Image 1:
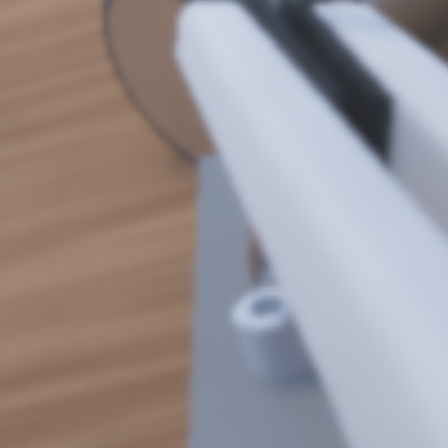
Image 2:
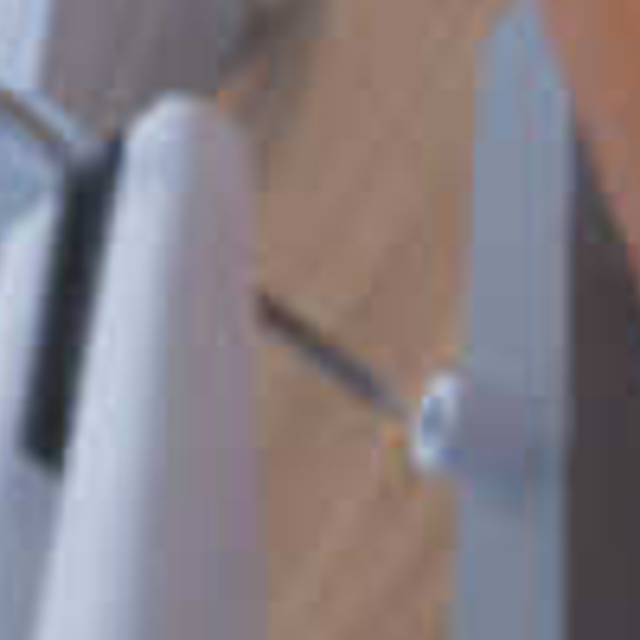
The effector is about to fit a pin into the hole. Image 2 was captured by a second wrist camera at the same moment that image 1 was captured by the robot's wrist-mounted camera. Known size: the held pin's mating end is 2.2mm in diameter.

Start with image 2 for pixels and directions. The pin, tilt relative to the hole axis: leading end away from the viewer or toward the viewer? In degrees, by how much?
14 degrees away
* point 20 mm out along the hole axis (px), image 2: (151, 334)
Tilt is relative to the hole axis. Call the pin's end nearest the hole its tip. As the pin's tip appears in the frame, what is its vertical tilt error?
Tip tilted down
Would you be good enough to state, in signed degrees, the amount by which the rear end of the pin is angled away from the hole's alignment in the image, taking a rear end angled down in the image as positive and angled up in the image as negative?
-17°
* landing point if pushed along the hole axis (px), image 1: (261, 306)
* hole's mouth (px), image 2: (431, 421)
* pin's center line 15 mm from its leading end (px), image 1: (268, 145)
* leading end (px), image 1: (255, 291)
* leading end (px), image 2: (405, 417)
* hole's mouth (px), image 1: (266, 306)
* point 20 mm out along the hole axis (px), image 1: (201, 124)
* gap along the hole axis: 0.0017 m
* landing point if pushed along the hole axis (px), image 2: (428, 424)
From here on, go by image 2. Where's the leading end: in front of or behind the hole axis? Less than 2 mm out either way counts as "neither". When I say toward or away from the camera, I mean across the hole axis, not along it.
neither
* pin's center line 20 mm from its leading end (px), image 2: (187, 250)
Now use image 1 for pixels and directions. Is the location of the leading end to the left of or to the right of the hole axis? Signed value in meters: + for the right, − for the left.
-0.0005
